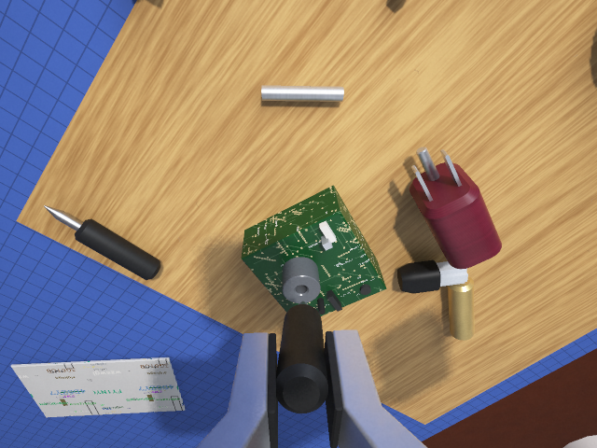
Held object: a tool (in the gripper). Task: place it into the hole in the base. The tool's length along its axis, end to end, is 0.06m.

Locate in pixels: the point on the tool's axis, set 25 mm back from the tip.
[302, 329]

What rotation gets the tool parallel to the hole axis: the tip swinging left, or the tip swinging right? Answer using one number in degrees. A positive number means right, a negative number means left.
-2

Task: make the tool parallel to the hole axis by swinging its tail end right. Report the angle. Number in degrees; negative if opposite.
2

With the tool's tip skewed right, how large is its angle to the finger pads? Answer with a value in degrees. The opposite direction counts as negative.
4

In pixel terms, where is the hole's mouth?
[301, 290]

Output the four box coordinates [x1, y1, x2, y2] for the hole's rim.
[295, 286, 307, 294]

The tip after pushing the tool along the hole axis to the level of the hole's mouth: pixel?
[300, 261]

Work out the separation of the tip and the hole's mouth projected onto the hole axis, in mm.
23.3

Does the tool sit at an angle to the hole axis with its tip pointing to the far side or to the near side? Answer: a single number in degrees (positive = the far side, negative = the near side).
26

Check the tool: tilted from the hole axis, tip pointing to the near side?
no

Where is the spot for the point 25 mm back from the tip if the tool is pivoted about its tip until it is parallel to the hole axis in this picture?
[307, 358]

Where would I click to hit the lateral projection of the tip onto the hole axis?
[304, 331]

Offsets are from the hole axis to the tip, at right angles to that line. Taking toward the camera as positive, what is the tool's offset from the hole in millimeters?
16.6 mm

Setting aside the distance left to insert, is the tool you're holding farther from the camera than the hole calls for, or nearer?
Nearer

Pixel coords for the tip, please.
[303, 301]
